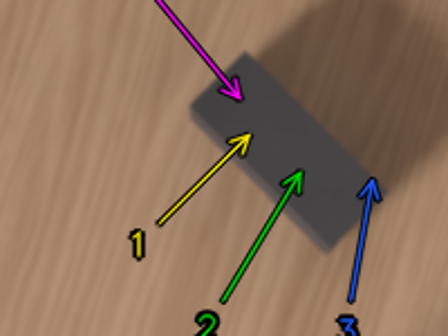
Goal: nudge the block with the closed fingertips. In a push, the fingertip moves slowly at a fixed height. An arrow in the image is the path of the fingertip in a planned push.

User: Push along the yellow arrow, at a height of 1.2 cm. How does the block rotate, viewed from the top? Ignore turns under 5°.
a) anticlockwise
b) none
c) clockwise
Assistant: c
